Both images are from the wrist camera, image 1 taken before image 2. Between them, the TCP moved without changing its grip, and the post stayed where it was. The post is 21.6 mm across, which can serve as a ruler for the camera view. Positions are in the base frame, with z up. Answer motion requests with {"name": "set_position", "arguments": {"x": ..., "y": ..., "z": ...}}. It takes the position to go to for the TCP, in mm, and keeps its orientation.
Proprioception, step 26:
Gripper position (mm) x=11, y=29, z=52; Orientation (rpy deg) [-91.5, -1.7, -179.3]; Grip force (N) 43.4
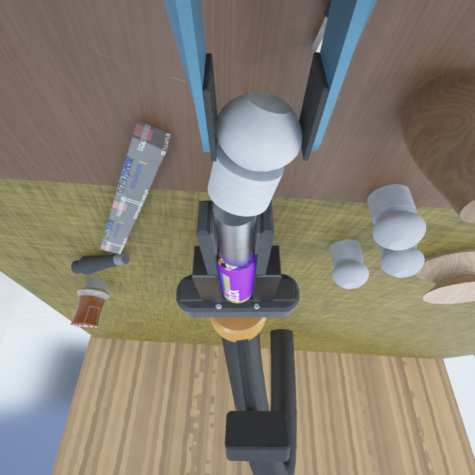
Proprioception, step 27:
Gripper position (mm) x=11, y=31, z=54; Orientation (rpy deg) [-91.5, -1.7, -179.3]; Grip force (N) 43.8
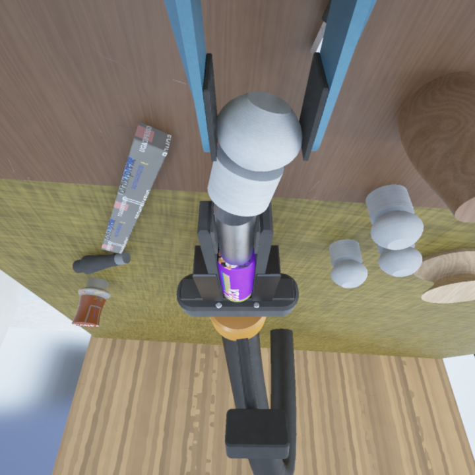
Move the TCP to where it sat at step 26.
{"name": "set_position", "arguments": {"x": 11, "y": 29, "z": 52}}
